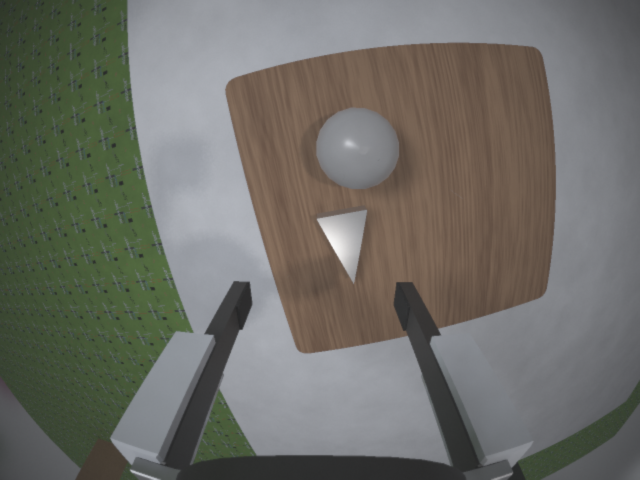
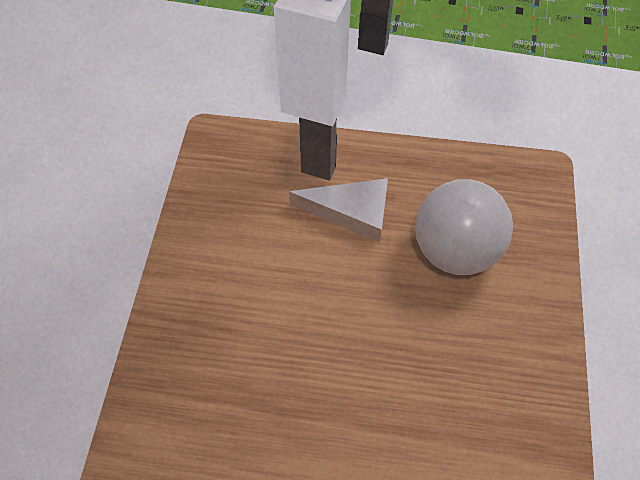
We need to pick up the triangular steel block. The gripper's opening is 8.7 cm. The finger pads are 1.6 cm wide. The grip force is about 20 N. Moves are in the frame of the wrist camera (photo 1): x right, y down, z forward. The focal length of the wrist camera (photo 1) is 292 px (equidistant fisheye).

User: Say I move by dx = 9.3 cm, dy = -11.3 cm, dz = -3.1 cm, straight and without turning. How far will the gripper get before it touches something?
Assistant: All the way

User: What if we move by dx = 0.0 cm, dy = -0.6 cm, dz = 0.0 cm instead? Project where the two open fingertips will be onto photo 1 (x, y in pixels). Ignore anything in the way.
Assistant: (251, 283) and (394, 284)

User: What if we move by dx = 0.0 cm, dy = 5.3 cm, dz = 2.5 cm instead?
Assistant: (262, 356) and (382, 357)
